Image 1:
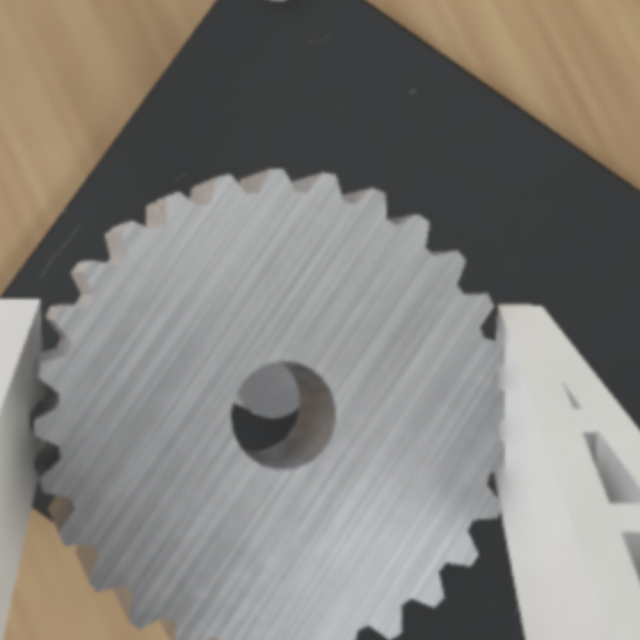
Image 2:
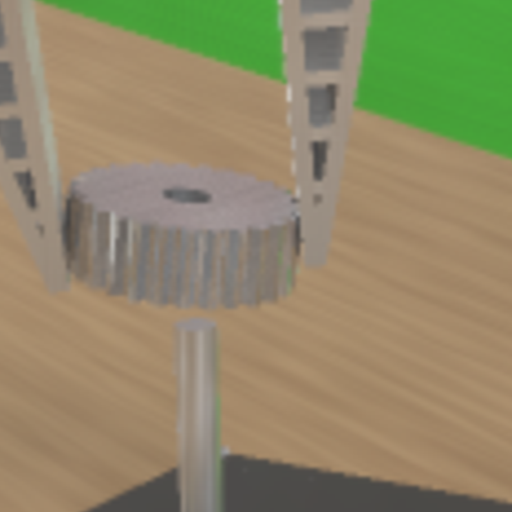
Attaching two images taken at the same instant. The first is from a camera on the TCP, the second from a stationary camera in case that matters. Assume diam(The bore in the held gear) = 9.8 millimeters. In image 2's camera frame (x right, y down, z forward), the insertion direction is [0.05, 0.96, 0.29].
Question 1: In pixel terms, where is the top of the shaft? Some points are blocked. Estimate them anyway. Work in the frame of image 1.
(272, 378)
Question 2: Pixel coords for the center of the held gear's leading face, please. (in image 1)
(252, 402)
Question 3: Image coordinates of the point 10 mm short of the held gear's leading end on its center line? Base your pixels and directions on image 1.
(272, 410)
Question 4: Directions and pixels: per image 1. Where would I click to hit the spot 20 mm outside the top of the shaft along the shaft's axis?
(287, 379)
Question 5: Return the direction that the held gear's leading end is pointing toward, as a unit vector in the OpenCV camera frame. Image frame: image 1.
[-0.20, 0.11, 0.97]
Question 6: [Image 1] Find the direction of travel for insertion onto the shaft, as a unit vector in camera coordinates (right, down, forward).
[-0.07, 0.16, 0.98]
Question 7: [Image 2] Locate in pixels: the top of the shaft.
(195, 324)
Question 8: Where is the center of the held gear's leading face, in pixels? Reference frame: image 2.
(178, 272)
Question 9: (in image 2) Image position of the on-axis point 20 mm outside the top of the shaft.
(191, 223)
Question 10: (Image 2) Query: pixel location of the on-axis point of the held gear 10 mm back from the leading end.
(183, 222)
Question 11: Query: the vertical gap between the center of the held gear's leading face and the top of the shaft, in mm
11.2 mm
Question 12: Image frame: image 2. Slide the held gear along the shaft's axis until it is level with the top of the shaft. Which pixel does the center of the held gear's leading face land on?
(180, 328)
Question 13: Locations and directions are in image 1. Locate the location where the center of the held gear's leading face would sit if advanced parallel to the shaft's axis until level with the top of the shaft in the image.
(246, 400)
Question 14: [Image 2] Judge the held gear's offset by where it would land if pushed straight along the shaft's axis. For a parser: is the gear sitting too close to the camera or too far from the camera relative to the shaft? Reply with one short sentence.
It is too close to the camera.
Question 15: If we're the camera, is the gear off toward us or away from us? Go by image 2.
toward us
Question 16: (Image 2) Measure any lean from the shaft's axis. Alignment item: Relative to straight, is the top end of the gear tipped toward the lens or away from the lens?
The top end is tipped 3° toward the lens.
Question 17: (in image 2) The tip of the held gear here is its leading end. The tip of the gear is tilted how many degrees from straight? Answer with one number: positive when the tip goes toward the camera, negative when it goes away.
-3°
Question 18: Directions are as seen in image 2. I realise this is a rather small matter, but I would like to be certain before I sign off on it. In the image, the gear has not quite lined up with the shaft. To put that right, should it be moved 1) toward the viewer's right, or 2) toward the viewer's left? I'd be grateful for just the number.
1
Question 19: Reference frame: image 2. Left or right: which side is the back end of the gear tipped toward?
Right
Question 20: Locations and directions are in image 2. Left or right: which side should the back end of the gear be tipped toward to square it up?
Left
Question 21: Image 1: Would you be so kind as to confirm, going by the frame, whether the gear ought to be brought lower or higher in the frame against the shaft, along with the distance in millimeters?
Higher, 2.3 mm
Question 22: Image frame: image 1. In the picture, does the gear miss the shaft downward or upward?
It misses downward in the picture.
